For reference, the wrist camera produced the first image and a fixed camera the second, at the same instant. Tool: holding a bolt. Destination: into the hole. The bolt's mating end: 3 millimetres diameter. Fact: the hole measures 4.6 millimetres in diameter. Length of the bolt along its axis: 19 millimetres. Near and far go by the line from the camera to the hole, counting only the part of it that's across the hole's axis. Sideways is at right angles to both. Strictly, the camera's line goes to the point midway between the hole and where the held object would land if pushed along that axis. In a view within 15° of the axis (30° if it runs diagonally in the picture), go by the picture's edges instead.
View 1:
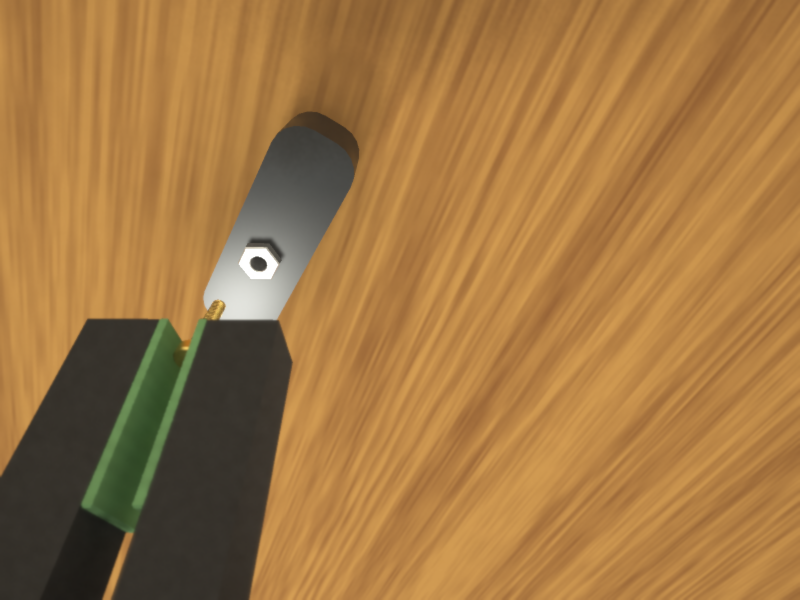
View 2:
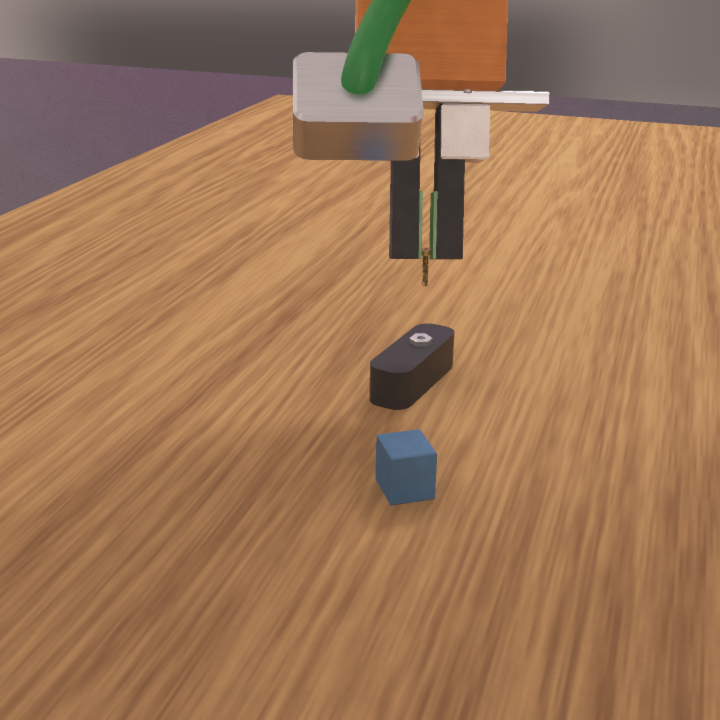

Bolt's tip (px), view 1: (219, 305)
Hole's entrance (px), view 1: (258, 264)
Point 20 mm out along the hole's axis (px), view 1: (237, 301)
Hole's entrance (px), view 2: (421, 337)
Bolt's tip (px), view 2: (425, 285)
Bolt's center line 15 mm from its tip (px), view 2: (425, 256)
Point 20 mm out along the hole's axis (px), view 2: (422, 300)
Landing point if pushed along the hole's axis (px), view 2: (422, 341)
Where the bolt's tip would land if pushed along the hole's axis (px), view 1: (254, 246)
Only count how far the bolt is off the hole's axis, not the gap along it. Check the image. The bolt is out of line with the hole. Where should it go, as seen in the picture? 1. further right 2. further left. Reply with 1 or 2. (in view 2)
2
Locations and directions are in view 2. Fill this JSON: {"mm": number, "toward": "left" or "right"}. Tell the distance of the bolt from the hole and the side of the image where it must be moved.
{"mm": 1, "toward": "left"}
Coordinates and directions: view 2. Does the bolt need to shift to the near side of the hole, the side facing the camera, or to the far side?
far
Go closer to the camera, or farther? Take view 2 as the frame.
Farther.
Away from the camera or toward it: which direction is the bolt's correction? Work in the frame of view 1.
Away from the camera.
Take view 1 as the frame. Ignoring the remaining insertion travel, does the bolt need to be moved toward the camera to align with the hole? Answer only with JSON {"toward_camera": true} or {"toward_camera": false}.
{"toward_camera": false}
